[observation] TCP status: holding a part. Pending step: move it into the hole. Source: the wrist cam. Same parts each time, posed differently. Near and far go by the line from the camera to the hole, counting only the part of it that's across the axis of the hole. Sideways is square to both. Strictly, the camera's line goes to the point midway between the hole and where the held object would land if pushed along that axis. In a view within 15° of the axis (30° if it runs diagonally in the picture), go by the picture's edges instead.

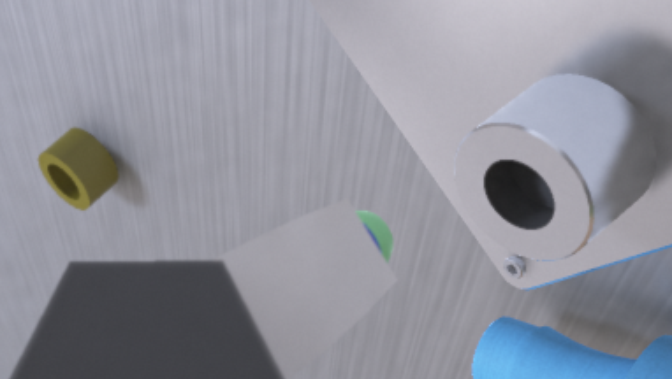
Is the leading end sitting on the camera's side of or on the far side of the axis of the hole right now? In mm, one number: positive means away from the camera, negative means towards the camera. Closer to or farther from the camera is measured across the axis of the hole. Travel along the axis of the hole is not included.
-5.6

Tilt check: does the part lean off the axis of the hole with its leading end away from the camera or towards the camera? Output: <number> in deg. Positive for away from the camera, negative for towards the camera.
7
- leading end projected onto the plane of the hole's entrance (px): x=502, y=135

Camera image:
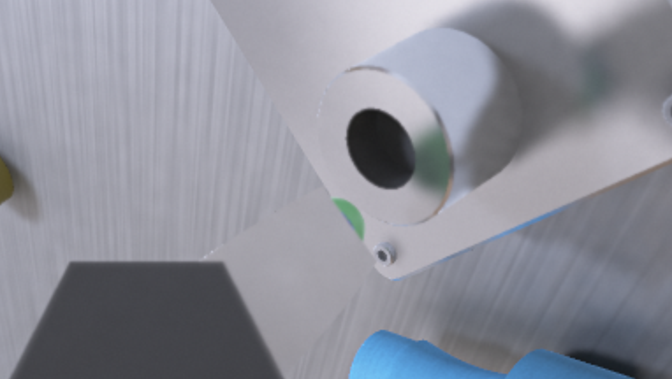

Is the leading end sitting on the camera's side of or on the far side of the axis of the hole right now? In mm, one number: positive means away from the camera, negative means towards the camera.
3.9

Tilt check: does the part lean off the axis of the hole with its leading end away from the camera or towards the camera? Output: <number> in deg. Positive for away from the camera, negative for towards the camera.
5
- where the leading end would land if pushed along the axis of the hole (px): x=384, y=194

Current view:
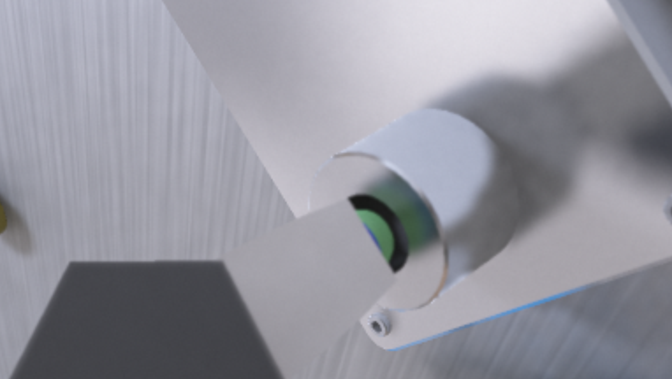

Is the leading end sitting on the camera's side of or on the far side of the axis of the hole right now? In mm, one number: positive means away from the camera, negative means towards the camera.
0.0

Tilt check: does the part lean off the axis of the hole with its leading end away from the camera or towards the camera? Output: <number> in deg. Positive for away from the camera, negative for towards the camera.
0
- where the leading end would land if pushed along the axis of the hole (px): x=372, y=234

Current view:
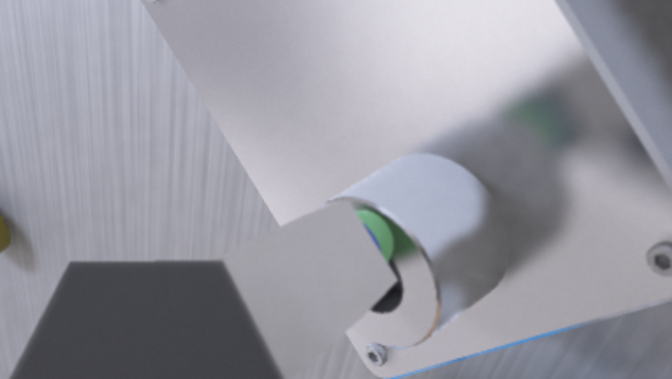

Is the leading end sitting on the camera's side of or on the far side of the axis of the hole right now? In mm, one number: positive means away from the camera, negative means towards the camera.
-5.6

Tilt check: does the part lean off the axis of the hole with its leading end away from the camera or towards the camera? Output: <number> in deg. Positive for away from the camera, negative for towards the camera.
0
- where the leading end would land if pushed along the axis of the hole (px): x=372, y=234
